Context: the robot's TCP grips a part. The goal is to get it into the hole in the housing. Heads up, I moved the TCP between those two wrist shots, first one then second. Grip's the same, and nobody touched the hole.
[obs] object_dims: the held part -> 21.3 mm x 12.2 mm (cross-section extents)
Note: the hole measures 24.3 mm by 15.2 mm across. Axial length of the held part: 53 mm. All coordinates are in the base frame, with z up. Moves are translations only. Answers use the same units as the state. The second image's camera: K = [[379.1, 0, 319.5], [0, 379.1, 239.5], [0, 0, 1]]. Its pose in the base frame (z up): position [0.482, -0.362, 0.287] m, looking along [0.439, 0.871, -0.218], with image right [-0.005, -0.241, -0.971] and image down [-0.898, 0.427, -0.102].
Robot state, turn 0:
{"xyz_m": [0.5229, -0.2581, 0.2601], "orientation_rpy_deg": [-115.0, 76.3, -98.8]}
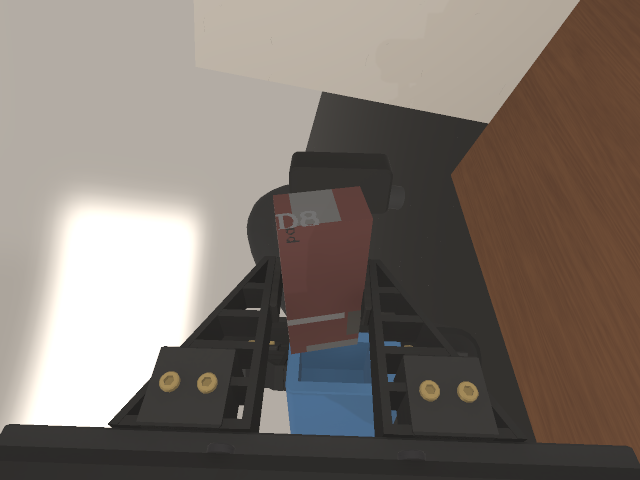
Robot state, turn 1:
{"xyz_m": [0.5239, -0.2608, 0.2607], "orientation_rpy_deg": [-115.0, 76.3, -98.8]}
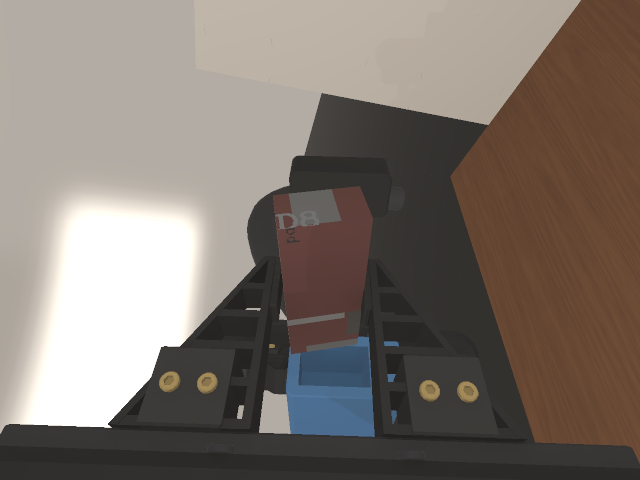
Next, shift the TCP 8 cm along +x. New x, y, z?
[0.6039, -0.2608, 0.2607]

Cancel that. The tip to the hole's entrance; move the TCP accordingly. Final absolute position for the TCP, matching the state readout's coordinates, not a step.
[0.5154, -0.2493, 0.2531]
